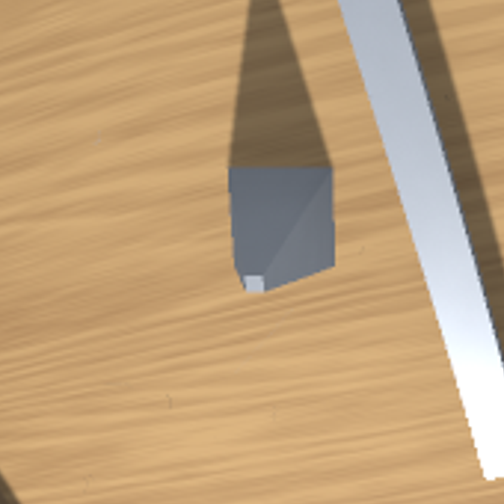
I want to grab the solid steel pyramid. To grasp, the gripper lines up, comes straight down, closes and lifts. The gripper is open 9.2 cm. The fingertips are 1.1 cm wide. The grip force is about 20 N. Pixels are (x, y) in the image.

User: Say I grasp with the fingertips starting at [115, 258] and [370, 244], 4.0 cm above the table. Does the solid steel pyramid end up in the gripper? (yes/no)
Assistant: yes
